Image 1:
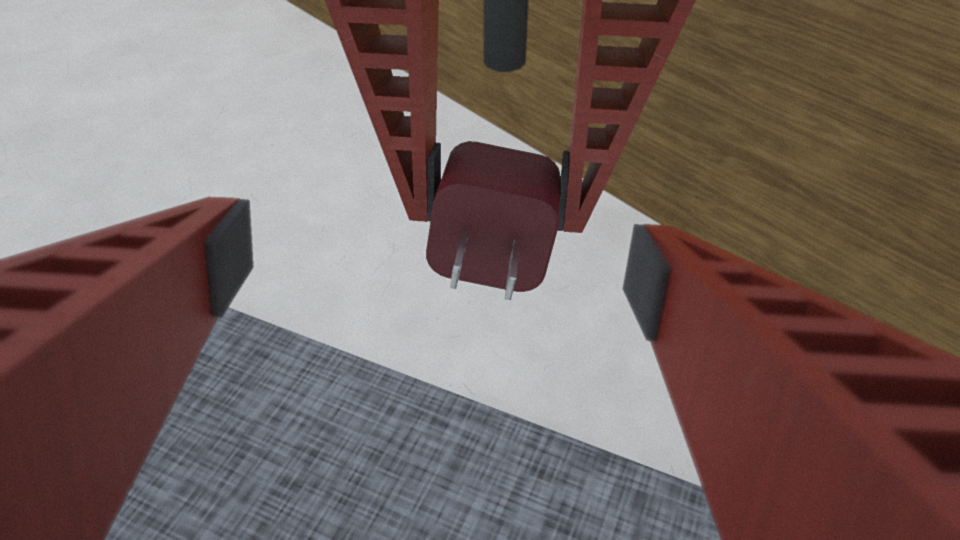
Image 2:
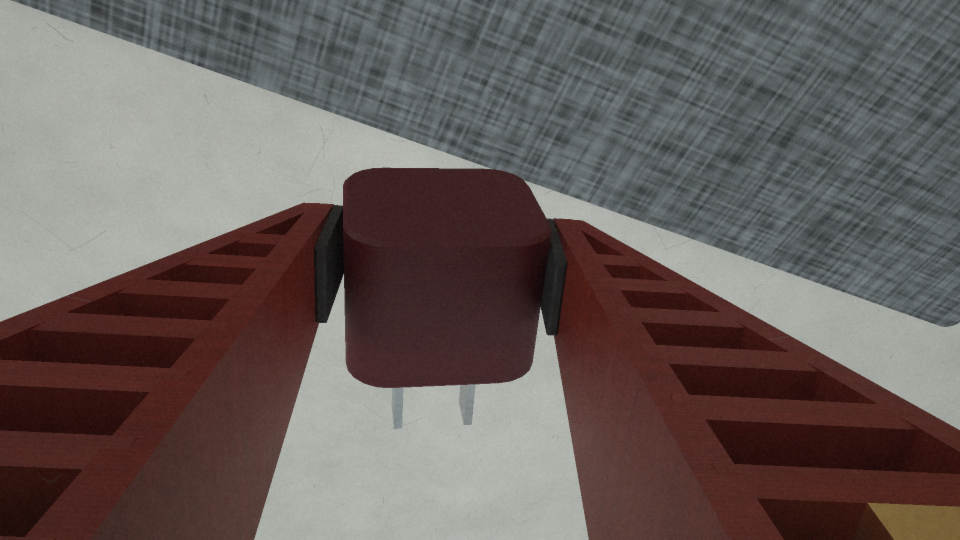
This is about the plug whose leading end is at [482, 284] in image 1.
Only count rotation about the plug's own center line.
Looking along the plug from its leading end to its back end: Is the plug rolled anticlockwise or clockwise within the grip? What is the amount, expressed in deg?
8.4° clockwise

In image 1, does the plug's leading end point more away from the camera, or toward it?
Toward

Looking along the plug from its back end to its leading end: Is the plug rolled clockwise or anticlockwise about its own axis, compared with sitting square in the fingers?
Anticlockwise

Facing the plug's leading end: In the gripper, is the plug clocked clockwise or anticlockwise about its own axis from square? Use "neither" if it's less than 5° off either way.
Clockwise

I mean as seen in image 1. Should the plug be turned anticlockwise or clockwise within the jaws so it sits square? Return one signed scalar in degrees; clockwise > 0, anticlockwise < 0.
-8.4
